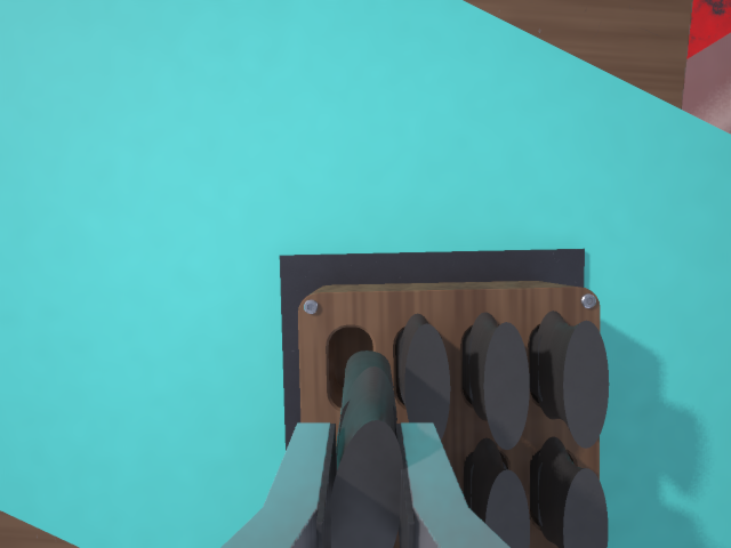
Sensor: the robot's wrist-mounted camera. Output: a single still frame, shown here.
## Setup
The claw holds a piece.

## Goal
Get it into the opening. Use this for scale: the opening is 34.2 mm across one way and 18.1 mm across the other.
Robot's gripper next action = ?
Swing the piece's tail end 10° toward the camera, pivoting on its leading end. Roll it 8° counterclockwise, as seen from its tail end. Shift the piece 5.7 mm left. Then push it straight in.
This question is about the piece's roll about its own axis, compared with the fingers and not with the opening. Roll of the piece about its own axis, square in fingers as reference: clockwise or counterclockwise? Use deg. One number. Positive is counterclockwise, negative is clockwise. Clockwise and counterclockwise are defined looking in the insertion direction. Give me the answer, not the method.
-7
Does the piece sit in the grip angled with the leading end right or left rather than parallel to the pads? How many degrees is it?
0°
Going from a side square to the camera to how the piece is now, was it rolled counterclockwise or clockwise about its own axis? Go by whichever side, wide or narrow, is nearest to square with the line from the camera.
clockwise
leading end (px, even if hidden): (365, 391)
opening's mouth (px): (351, 369)
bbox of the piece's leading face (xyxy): [341, 351, 388, 429]
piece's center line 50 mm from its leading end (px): (365, 506)
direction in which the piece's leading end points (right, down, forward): [0.00, -0.22, 0.98]
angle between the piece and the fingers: 1°
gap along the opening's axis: 25.8 mm
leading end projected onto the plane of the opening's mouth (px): (365, 370)
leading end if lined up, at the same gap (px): (348, 390)
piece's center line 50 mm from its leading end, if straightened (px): (363, 469)
